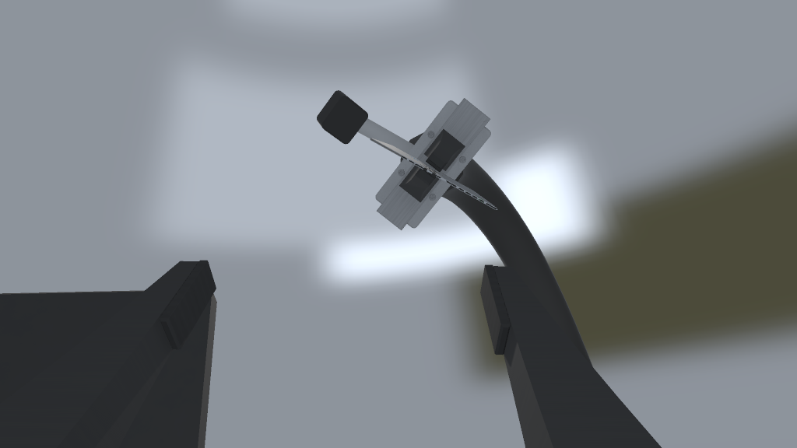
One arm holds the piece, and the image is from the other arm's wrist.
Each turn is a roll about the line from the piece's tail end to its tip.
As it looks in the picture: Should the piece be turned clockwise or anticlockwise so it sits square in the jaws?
clockwise
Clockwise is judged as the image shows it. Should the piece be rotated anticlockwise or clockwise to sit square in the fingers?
clockwise
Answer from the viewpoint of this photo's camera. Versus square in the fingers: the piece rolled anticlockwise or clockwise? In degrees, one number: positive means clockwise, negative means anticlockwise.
-9.2
